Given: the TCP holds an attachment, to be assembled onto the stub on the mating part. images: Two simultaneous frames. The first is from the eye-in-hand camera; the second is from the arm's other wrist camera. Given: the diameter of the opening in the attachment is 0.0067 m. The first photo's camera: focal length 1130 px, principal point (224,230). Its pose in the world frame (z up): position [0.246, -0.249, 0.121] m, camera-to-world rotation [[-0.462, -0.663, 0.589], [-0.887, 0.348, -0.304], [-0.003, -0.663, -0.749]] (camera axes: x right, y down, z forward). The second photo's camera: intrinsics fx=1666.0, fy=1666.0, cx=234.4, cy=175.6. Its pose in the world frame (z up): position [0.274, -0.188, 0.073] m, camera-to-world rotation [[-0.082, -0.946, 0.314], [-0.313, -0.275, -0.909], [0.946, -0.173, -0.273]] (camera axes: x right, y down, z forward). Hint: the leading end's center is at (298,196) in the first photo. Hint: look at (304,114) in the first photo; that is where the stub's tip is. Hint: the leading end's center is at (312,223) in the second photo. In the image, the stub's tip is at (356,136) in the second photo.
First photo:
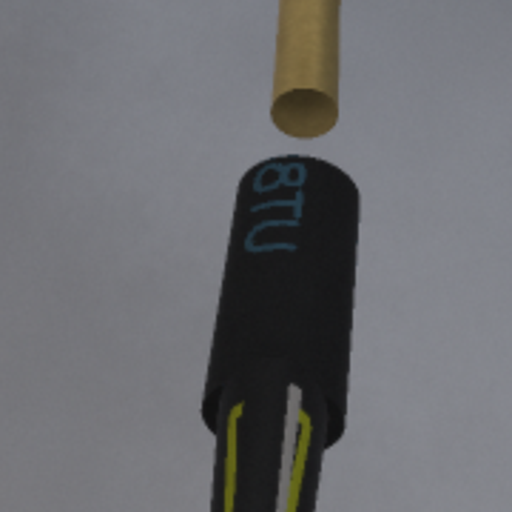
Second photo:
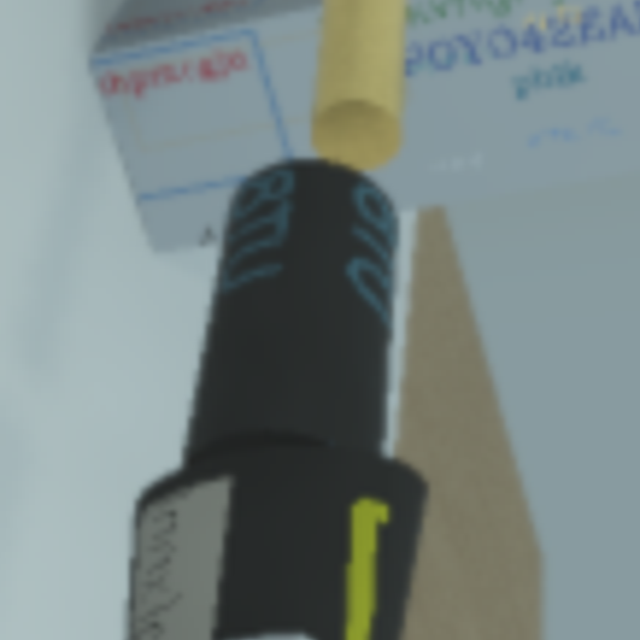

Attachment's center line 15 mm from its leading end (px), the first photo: (282,334)
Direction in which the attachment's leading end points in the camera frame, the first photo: [0.13, -0.75, 0.65]
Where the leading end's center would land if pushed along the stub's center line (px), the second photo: (320,141)
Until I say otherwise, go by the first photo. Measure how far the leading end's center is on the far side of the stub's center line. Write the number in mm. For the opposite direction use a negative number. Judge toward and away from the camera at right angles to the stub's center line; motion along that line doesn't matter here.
+2.4
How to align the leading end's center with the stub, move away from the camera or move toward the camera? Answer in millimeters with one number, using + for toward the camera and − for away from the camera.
+2.4
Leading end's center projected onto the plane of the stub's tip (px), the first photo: (301,133)
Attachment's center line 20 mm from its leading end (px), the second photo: (283,461)
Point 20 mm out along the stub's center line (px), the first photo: (296,285)
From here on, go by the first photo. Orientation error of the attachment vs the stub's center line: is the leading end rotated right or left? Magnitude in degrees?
2.8° right
